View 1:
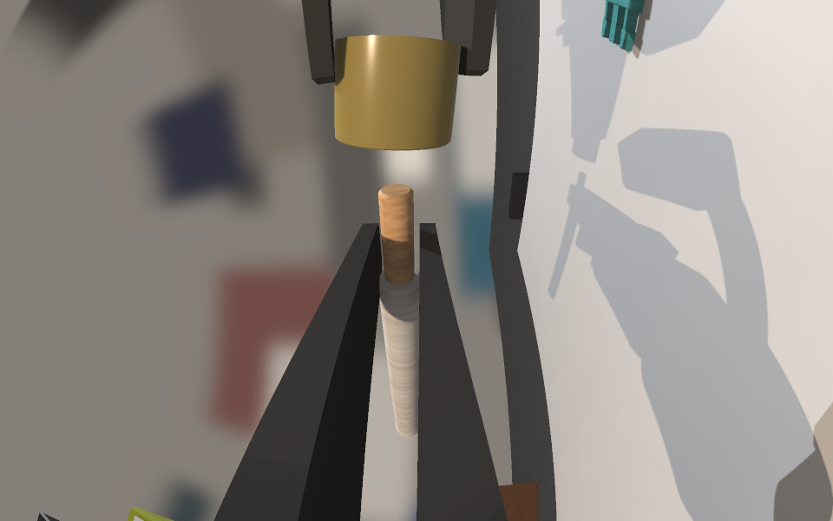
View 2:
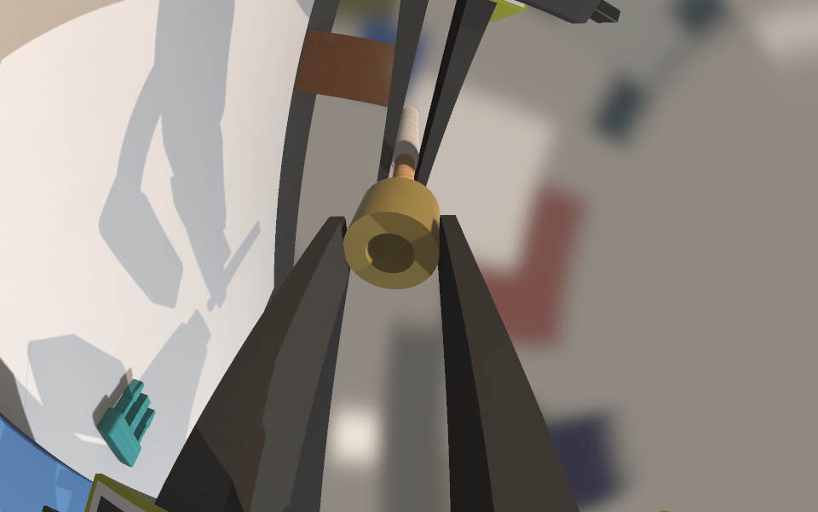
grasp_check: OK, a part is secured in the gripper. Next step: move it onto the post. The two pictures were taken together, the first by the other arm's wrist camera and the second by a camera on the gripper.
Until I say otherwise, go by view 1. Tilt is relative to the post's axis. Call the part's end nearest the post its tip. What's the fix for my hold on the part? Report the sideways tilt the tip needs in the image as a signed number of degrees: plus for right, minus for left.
4°
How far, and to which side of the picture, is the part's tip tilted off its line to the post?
4° to the left
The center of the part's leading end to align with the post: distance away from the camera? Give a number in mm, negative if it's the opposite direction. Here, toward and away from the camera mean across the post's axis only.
-4.1
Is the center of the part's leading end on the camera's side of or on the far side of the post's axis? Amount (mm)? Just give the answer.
4.1 mm to the far side
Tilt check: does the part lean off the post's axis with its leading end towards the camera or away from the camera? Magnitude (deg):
1 degree towards
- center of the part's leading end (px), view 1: (393, 135)
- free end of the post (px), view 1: (395, 189)
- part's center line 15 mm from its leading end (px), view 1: (396, 70)
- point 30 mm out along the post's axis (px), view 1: (391, 55)
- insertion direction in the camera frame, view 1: [0.01, 0.80, 0.60]
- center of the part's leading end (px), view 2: (399, 213)
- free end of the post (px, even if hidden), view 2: (402, 187)
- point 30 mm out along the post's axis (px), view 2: (398, 234)
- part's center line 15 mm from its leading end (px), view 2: (393, 240)
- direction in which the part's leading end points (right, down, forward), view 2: [0.11, -0.62, 0.78]
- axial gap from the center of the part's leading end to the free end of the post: 11.8 mm
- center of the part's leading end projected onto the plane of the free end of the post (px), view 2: (401, 197)
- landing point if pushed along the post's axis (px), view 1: (394, 182)
